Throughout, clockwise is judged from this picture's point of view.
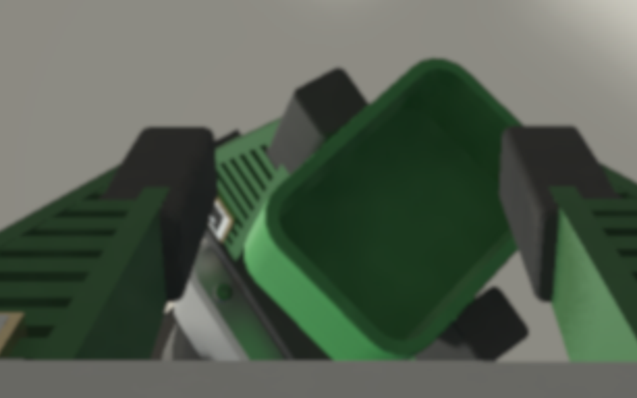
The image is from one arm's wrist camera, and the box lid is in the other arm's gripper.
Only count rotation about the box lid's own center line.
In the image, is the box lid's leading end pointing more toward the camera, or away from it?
Toward
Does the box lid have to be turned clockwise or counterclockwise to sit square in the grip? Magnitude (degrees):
11 deg clockwise
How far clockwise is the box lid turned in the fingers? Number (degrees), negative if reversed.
-11
